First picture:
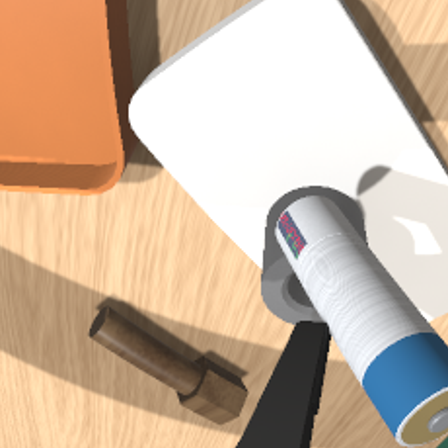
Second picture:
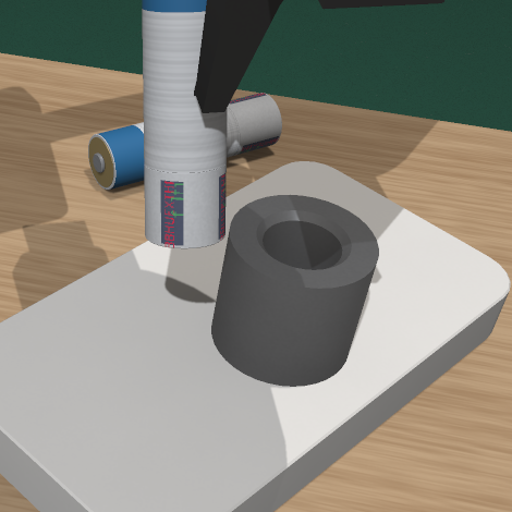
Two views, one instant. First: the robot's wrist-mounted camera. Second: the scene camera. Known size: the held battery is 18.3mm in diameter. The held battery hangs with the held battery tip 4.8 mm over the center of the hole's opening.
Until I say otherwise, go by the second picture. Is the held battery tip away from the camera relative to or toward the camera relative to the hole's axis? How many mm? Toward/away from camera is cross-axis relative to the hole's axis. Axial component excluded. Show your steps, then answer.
The second picture: tip at (184, 236), hole at (303, 239)
The first picture: tip at (308, 224), hole at (317, 291)
Let g be the gap along the axis, d the offset away from the second picture's camera, and s the offset to the right in the second picture
s ≈ -27.0 mm
In the second picture it looks -5.4 mm out along the axis: 0.8 g + 0.6 d + 0.04 s = -5.4
In the first picture it looks -1.8 mm across the axis (right is positive): 0.92 d - 0.39 s = -1.8
Solving: g = 4.7 mm, d = -13.4 mm
Answer: toward, 13.4 mm
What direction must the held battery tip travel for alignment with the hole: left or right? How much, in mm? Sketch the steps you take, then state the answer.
Tip at (184, 236), hole at (303, 239)
Gap along the axis ≈ 4.8 mm
Pushed straight in, it lands at (182, 252)
Its miss has a component of 116.3 px left
Scale that way ≈ 4.3 px/mm
Offset = 116.3 / 4.3 = 27.0 mm
Answer: right, 27.0 mm
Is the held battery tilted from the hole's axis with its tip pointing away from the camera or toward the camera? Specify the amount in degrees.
toward, 18°
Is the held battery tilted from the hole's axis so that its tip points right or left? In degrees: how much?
right, 9°
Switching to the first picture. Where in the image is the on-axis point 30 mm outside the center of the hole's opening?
(322, 370)
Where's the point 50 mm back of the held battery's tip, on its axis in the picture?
(400, 361)
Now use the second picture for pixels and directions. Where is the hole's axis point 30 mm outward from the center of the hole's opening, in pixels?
(330, 132)
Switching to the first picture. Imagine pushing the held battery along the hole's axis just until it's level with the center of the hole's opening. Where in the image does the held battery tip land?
(307, 213)
